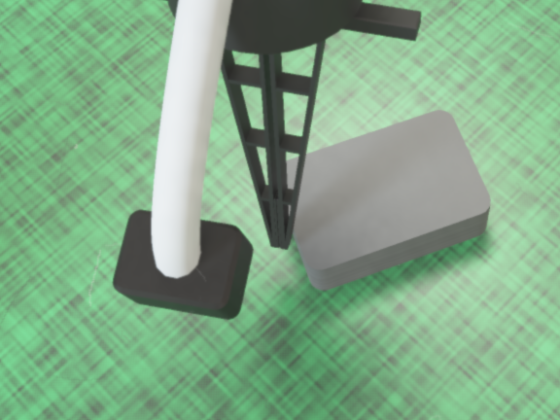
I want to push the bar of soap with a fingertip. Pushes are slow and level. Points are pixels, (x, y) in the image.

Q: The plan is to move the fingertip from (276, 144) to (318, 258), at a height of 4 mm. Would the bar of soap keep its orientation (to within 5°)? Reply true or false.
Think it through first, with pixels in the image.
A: In the image, it goes mostly down.
The center of mass is at (382, 198). Projected to the push's height, it's at (382, 206).
The push's line passes left of the center of mass.
Pushing down, left of the center of mass, turns it counterclockwise.
Answer: false
